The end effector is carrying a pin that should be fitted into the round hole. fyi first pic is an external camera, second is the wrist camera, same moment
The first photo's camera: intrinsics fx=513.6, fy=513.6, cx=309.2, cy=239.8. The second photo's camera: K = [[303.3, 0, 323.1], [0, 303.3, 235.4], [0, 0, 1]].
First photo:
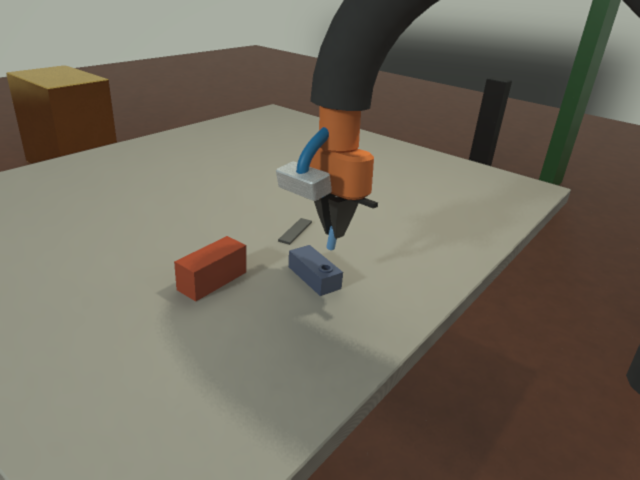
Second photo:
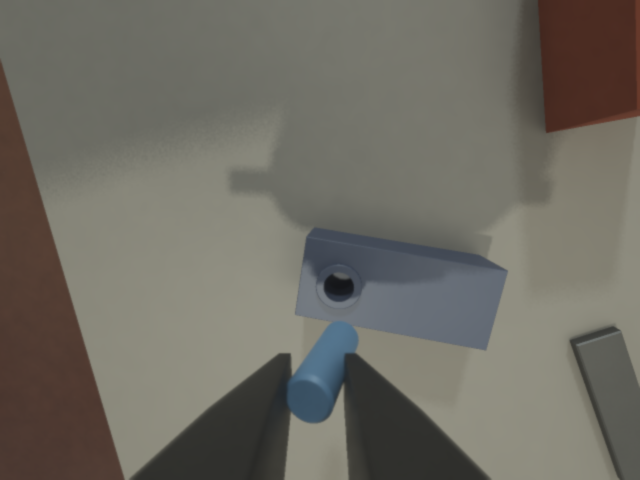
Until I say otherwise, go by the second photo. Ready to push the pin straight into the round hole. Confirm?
No. Tilt the pin's rear end 11° right and 3° away from the camera, pivoting on its tip. Shift the pin 3 mm left and 7 mm towards the camera. Then guide it straight in.

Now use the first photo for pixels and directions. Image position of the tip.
(330, 247)

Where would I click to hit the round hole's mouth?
(325, 267)

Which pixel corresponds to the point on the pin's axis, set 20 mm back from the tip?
(333, 236)

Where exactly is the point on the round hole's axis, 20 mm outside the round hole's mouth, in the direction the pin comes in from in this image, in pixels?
(327, 254)

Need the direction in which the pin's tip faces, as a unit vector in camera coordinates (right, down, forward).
[-0.13, 0.75, 0.64]

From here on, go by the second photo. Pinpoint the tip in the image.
(341, 337)

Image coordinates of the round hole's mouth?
(338, 287)

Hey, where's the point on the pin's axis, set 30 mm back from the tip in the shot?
(312, 392)

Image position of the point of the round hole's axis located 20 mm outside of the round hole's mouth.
(336, 307)

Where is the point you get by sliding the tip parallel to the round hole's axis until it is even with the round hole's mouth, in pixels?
(343, 305)

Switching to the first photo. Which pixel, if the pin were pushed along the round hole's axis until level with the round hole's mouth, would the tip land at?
(329, 264)

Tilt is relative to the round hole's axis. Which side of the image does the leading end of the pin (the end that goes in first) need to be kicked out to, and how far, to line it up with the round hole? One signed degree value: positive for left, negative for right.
-5°

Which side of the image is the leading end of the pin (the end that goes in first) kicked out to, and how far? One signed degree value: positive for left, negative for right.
5°

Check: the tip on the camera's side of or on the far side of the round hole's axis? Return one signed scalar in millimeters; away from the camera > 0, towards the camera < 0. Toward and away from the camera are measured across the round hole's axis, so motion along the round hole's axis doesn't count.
7

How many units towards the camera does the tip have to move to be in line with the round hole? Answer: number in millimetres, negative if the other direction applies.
7
